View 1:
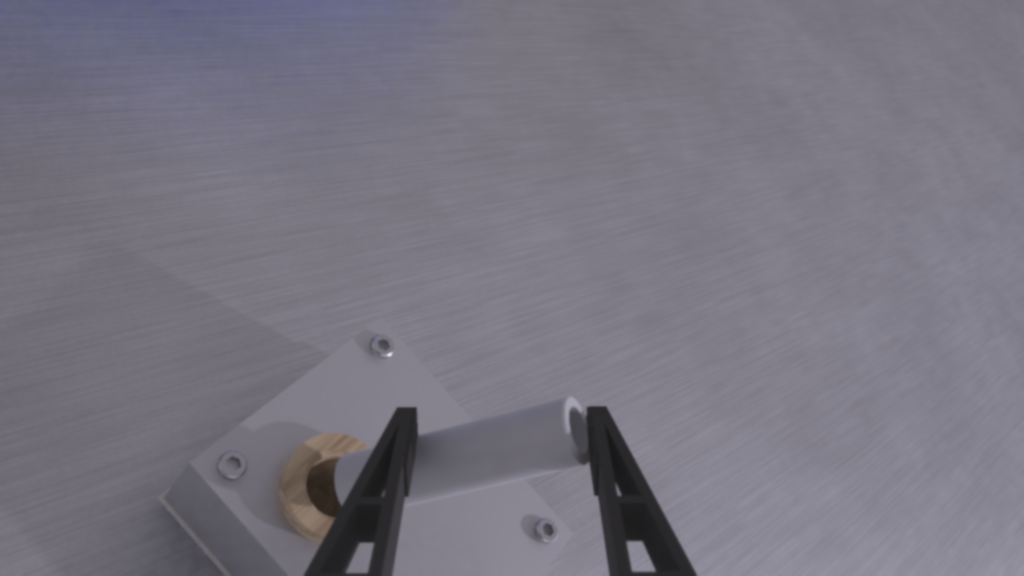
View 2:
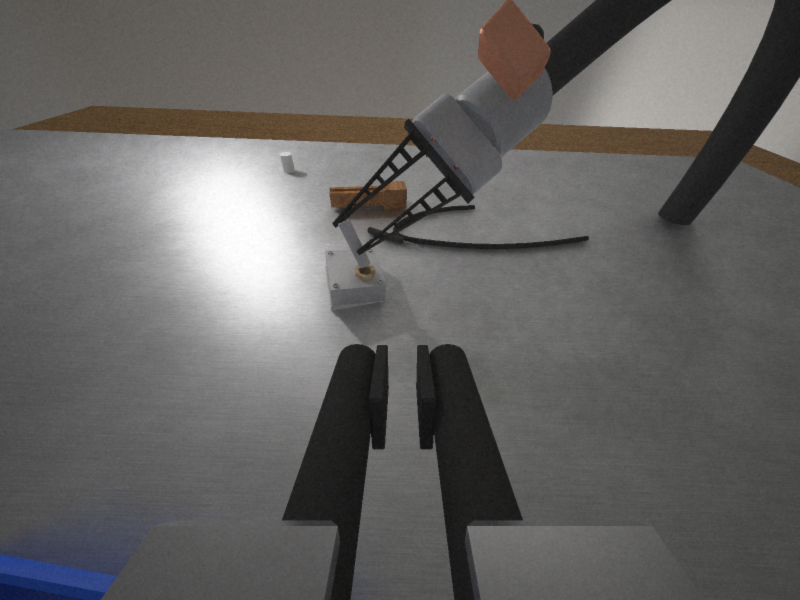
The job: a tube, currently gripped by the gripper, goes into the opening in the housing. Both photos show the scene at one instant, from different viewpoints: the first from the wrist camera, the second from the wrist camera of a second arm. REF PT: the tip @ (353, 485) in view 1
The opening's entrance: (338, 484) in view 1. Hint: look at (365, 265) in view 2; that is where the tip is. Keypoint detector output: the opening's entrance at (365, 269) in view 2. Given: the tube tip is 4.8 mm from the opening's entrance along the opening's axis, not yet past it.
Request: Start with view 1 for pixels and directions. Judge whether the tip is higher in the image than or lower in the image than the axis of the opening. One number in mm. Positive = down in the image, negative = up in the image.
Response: 1.4
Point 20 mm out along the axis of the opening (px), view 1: (378, 450)
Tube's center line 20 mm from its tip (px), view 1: (443, 463)
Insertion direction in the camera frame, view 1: [-0.49, 0.47, 0.73]
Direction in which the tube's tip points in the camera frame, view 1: [-0.89, 0.28, 0.36]
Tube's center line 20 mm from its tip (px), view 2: (356, 247)
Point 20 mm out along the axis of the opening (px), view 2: (365, 253)
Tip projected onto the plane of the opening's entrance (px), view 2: (365, 268)
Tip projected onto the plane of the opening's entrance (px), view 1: (344, 493)
